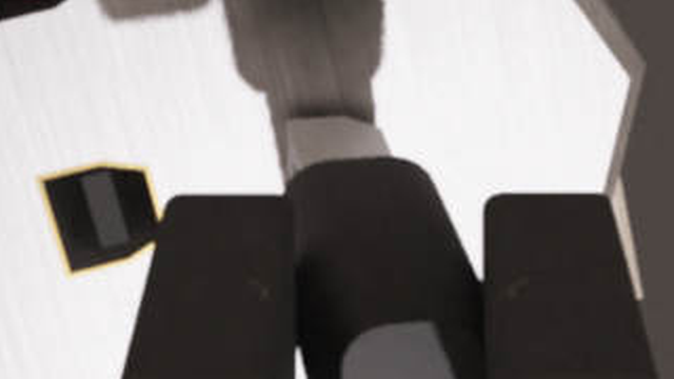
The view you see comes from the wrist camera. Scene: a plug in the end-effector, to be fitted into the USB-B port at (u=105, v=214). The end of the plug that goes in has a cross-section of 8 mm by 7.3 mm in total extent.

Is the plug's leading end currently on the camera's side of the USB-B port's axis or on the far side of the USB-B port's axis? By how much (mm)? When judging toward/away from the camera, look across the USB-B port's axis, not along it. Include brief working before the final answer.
Tip at [334, 164], USB-B port at [105, 214]
Gap along the axis ≈ 1.4 mm
Pushed straight in, it lands at [333, 155]
Its miss has a component of 33.7 px towards the camera
Scale that way ≈ 11.55 px/mm
Offset = 33.7 / 11.55 = 2.9 mm
Answer: Camera's side, 2.9 mm
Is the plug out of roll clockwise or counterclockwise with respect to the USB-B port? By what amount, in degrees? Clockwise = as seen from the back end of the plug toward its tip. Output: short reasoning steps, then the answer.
Across its tip, its midline runs from [287, 167] to [381, 160]
Matched to the USB-B port, that would run from [288, 176] to [380, 151]
So it's rolled about 12° clockwise
Answer: Clockwise, 12 deg
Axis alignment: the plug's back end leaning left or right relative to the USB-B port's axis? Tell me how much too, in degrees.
Right, 2 deg
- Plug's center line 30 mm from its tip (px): [400, 355]
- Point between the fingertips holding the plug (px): [388, 290]
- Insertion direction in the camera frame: [-0.13, -0.33, 0.93]
